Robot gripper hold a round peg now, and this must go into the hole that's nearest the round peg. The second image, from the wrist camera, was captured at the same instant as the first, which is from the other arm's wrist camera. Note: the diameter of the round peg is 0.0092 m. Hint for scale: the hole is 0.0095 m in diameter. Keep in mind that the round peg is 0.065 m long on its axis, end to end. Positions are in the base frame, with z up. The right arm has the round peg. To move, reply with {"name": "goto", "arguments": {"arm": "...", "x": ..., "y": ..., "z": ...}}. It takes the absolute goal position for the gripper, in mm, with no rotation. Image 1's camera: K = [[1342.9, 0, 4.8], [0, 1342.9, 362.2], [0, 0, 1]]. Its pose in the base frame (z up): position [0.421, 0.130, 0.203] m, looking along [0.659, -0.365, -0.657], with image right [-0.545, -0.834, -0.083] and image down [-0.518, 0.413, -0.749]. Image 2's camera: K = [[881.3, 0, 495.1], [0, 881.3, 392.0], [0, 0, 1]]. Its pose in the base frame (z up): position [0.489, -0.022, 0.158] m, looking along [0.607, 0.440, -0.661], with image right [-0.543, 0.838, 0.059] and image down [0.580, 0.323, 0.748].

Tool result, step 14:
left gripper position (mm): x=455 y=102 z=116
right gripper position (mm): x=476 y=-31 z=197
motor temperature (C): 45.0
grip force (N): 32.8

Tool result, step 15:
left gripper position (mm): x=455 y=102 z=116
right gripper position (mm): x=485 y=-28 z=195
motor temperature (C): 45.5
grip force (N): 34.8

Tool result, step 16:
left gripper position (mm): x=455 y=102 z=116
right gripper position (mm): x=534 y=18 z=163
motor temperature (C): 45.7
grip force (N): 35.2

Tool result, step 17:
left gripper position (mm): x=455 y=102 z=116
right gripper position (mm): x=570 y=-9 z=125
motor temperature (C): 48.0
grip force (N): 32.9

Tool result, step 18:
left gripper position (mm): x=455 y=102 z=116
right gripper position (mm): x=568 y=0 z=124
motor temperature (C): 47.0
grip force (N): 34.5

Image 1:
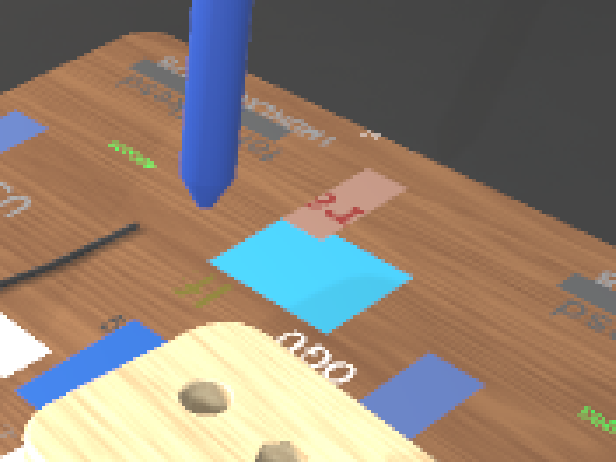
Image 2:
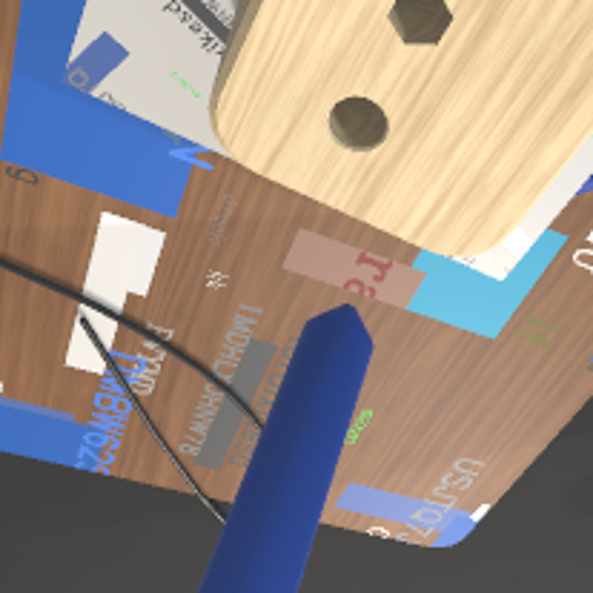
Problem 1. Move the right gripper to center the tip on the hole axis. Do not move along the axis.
{"name": "goto", "arguments": {"arm": "right", "x": 568, "y": -1, "z": 124}}
